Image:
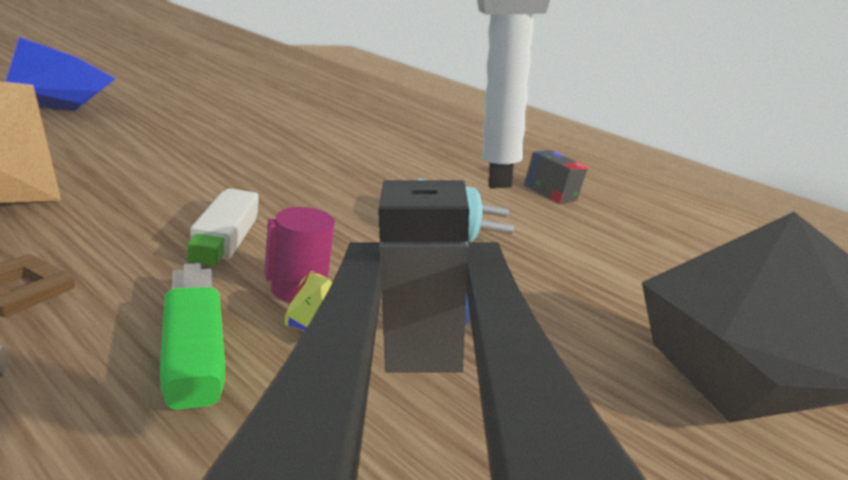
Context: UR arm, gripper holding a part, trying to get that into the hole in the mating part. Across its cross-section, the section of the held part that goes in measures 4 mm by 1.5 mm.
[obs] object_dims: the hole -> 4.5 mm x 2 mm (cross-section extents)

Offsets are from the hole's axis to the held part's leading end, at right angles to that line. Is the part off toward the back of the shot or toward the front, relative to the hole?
Toward the back
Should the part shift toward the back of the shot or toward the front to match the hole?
Toward the front
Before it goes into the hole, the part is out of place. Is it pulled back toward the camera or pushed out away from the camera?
Pushed out
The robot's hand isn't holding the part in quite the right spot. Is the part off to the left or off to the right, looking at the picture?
It's off to the right.
